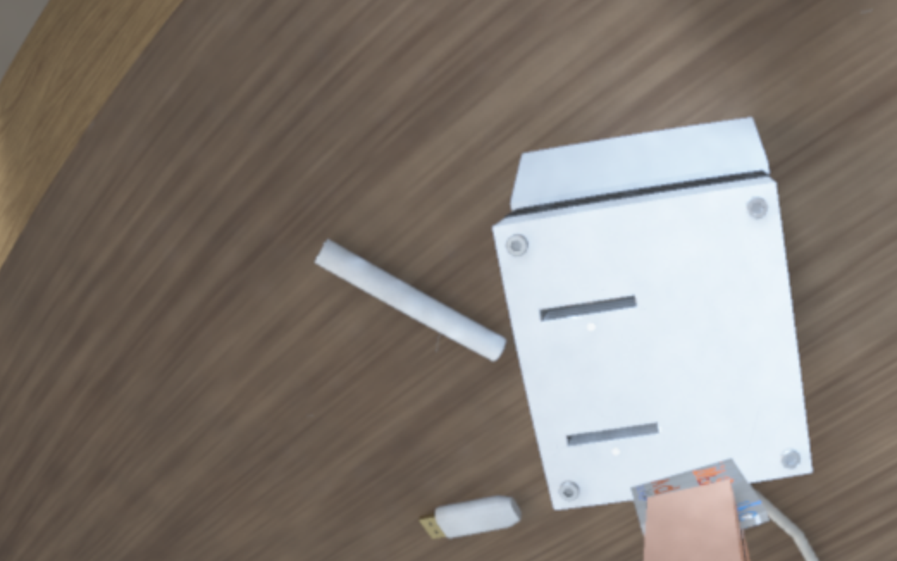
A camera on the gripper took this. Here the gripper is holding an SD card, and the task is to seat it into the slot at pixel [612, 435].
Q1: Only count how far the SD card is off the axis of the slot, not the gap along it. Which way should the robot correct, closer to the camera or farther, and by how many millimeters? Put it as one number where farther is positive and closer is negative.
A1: +6 mm

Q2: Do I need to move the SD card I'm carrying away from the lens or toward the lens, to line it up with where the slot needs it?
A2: I need to move it away from the lens.

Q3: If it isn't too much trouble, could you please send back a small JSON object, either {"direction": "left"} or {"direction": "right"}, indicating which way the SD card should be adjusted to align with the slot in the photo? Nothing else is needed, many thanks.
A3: {"direction": "left"}

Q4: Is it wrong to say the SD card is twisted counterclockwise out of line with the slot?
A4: No

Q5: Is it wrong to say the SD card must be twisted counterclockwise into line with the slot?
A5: Yes

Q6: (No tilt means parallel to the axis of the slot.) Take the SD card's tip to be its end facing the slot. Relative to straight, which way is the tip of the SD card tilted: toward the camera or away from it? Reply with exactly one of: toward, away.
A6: away

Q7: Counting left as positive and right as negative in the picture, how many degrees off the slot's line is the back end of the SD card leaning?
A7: -8°

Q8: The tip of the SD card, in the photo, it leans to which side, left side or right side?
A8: left

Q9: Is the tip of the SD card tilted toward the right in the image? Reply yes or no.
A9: no
